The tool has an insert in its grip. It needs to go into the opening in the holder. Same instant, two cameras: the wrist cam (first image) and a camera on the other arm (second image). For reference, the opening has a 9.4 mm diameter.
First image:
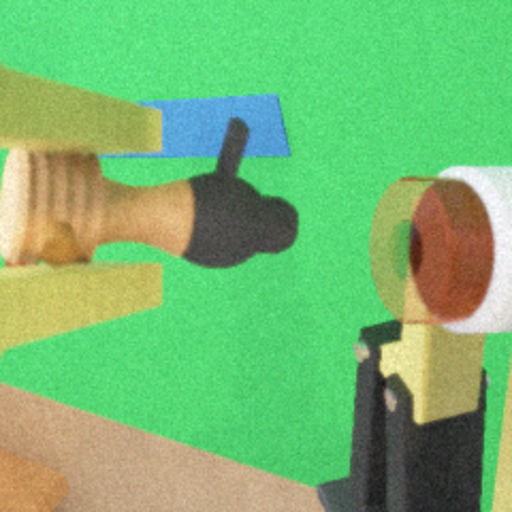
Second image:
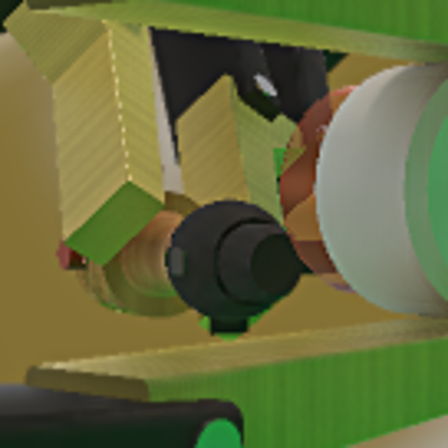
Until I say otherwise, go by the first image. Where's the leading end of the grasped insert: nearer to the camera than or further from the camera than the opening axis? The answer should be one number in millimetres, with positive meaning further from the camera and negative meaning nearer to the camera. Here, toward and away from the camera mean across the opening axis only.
+8

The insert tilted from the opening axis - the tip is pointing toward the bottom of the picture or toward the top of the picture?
down

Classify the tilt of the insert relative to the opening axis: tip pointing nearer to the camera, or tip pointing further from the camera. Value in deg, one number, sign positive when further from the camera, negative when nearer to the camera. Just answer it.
+2

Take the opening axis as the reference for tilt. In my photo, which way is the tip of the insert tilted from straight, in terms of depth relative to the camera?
Away from the camera

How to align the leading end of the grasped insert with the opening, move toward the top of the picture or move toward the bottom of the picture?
down

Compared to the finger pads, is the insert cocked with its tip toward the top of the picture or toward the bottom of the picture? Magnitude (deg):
5 degrees down
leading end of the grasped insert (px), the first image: [288, 226]
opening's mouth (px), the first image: [405, 250]
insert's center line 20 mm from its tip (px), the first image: [167, 216]
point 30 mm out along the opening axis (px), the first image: [217, 252]
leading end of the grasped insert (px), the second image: [277, 264]
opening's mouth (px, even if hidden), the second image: [365, 189]
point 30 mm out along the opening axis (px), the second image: [218, 188]
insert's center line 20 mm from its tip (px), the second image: [202, 257]
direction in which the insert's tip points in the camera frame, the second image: [0.56, 0.00, -0.83]
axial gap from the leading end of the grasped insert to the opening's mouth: 15 mm
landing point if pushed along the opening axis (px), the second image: [357, 270]
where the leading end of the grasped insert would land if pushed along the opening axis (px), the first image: [378, 225]
